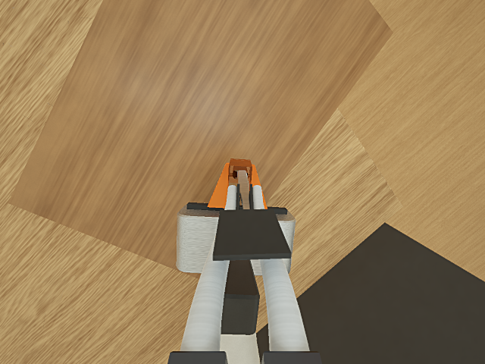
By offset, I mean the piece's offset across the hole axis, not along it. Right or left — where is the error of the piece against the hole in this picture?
Right
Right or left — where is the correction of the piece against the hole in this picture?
Left
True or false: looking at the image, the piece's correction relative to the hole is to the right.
False
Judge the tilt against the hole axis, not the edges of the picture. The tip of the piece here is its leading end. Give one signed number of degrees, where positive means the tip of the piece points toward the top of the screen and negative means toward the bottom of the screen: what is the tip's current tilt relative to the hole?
2
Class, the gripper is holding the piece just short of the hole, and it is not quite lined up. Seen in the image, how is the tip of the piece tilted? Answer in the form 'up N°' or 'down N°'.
up 2°
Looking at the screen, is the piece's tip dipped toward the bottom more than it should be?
No
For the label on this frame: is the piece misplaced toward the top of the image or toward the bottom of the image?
Top
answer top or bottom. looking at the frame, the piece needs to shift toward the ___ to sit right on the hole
bottom
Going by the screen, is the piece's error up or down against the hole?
The error is up on the screen.
